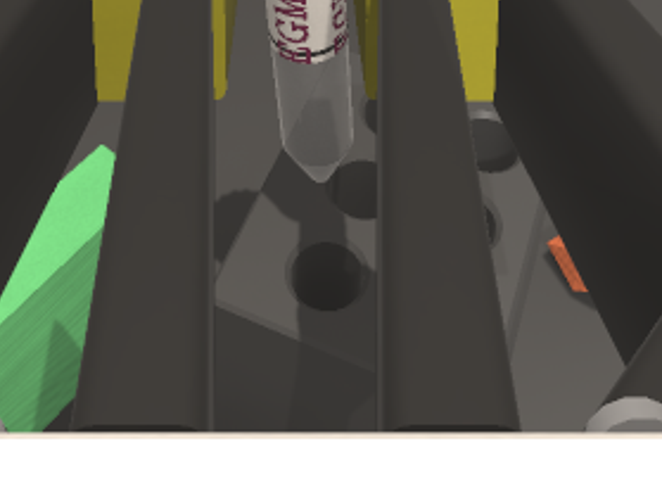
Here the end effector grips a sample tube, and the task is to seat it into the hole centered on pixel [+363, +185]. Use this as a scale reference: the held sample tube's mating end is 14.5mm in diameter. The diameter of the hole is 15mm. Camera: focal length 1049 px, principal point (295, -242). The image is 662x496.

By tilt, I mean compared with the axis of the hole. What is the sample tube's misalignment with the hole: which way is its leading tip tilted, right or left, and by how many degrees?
Right, 4 degrees
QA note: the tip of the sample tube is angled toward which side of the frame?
Right
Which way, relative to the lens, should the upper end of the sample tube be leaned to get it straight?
Away from the lens
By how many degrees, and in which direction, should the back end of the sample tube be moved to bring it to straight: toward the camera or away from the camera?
2°, away from the camera
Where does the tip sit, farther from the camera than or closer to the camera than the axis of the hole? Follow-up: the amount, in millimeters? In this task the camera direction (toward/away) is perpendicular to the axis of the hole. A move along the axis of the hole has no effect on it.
Closer, 7.5 mm
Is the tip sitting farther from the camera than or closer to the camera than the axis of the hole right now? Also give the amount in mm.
Closer, 7.5 mm
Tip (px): (320, 175)
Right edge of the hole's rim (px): (398, 187)
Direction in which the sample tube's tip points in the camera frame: [0.07, 0.83, 0.55]
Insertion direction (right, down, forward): [0.00, 0.85, 0.52]
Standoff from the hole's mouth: 12.7 mm
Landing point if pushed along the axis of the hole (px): (320, 213)
